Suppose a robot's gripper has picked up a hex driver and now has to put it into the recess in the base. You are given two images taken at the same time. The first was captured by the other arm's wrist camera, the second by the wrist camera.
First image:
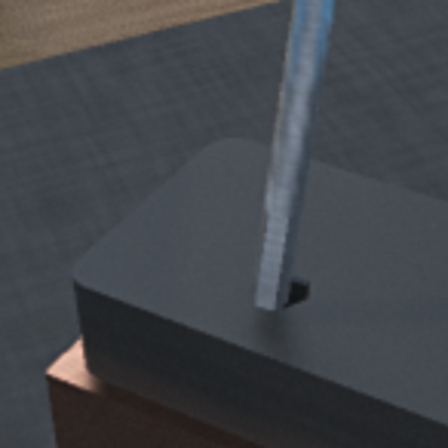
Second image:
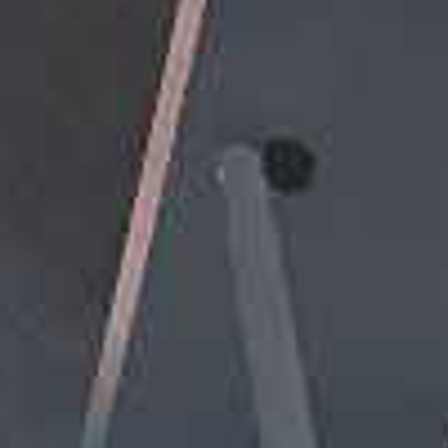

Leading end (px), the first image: (268, 301)
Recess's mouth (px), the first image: (285, 290)
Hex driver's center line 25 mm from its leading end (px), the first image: (305, 60)
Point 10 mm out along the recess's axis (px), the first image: (279, 204)
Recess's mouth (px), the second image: (286, 167)
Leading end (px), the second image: (239, 164)
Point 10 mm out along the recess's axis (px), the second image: (278, 218)
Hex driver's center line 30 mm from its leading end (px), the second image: (279, 392)
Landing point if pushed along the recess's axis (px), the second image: (240, 157)
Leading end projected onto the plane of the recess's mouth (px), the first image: (269, 312)

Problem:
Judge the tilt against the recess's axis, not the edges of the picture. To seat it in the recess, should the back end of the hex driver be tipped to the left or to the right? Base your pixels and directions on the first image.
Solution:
left

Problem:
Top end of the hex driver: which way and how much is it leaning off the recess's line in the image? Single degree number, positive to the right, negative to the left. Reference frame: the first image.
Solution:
11.2°

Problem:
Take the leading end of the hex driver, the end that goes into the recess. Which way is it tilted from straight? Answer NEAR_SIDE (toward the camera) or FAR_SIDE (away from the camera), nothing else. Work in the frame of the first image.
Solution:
NEAR_SIDE

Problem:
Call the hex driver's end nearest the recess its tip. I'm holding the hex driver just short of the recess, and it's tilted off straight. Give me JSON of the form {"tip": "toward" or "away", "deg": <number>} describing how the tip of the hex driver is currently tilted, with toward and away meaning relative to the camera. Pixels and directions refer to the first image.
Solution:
{"tip": "toward", "deg": 5.5}

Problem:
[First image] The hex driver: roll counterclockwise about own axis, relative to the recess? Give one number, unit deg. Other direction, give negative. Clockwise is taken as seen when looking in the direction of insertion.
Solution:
19.0

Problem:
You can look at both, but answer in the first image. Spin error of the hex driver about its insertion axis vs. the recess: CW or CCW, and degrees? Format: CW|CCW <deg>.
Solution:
CCW 19.0

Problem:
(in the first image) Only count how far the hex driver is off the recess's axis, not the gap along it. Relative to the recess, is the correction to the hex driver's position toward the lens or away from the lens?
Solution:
Away from the lens

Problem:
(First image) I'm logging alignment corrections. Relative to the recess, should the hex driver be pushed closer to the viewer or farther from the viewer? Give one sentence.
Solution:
It should be pushed farther from the viewer.
